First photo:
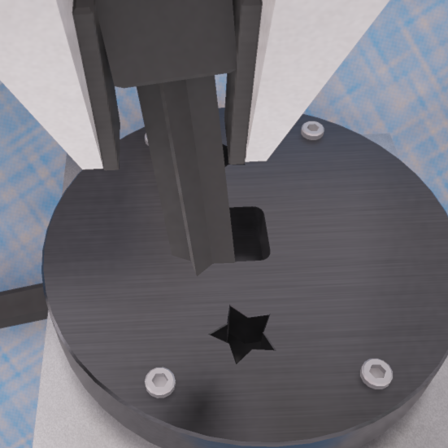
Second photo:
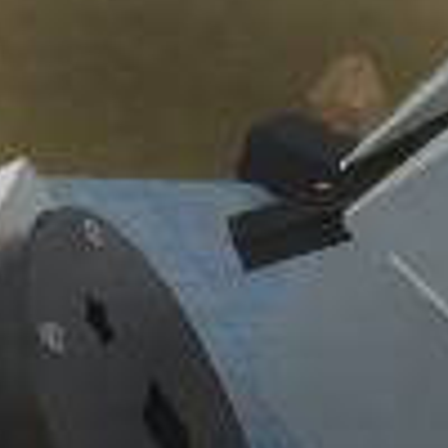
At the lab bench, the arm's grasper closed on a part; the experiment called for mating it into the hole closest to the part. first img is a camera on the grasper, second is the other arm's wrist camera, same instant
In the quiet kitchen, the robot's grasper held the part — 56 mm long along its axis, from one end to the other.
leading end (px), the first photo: (205, 251)
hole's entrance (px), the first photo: (244, 332)
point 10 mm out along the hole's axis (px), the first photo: (246, 308)
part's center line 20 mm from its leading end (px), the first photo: (192, 163)
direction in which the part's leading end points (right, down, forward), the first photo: [0.15, 0.71, 0.68]
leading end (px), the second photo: (237, 246)
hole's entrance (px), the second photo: (99, 320)
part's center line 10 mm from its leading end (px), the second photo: (286, 231)
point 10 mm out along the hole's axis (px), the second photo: (142, 303)
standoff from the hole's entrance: 30.2 mm
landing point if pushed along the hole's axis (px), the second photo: (105, 299)
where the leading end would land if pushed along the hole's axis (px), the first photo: (204, 334)
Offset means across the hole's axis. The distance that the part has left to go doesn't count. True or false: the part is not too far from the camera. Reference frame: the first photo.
True
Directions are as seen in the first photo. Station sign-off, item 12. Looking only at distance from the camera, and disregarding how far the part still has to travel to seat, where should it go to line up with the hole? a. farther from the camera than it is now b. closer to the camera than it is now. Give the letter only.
a
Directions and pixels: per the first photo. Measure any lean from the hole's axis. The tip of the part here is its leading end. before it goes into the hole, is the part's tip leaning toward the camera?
yes
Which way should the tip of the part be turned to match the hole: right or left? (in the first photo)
Left
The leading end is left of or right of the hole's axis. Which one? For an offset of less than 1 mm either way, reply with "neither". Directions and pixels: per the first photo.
left
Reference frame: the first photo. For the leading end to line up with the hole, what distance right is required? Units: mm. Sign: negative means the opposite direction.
+8.6
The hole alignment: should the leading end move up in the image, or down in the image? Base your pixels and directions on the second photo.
down
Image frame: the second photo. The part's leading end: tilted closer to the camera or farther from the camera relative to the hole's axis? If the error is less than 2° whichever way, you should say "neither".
closer
